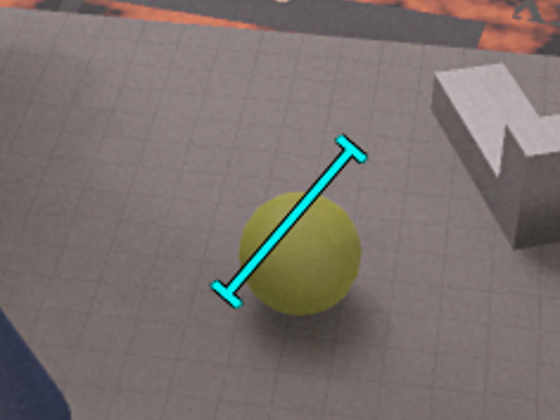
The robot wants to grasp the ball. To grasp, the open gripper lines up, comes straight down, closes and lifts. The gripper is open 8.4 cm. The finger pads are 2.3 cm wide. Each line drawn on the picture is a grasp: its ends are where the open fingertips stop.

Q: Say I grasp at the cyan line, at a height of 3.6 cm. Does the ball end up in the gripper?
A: No.
